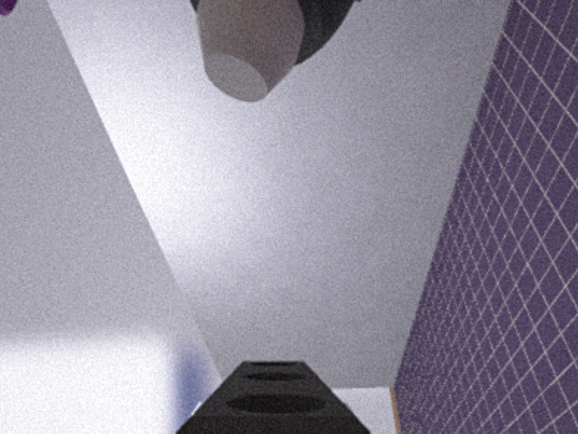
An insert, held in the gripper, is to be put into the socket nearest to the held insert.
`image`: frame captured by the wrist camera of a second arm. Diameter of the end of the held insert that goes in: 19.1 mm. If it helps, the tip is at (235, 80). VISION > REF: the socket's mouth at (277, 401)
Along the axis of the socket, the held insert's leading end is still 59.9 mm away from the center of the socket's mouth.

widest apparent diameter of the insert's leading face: 70 px
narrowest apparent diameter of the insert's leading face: 38 px
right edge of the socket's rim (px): (327, 401)
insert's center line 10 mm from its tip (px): (251, 25)
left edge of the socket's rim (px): (227, 402)
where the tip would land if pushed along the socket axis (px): (238, 399)
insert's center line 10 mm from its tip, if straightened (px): (235, 22)
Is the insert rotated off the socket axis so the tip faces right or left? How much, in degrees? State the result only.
left, 17°
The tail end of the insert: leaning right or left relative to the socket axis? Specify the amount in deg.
right, 17°
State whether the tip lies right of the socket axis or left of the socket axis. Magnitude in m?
left, 0.008 m
